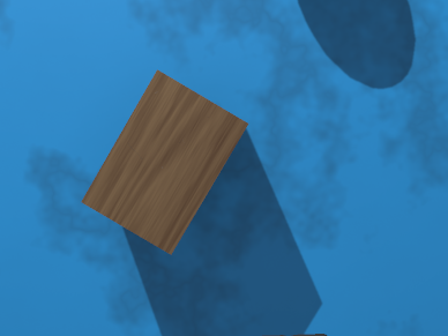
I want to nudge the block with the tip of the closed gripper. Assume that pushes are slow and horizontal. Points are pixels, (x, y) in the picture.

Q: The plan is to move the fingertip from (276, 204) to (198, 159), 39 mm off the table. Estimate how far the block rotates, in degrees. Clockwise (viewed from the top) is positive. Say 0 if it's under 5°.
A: -9
